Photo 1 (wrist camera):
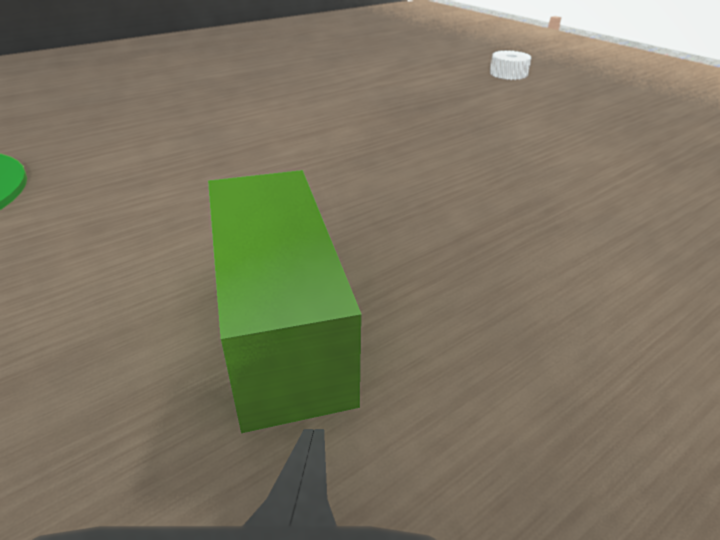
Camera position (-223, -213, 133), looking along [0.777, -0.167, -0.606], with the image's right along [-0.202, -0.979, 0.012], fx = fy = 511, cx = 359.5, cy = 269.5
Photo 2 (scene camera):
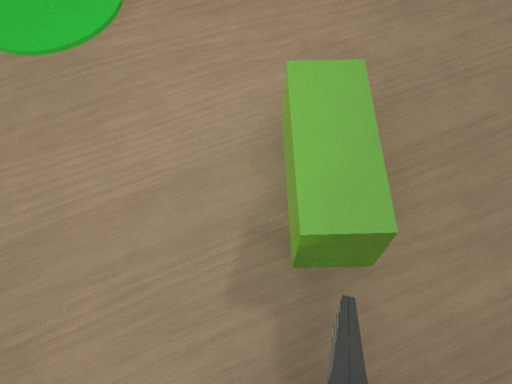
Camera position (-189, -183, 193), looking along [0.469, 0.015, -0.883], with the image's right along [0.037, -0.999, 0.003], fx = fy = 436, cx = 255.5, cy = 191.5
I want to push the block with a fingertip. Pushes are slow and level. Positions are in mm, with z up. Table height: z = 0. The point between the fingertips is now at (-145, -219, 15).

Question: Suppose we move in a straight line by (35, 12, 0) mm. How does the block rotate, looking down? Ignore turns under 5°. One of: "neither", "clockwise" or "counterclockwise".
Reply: clockwise
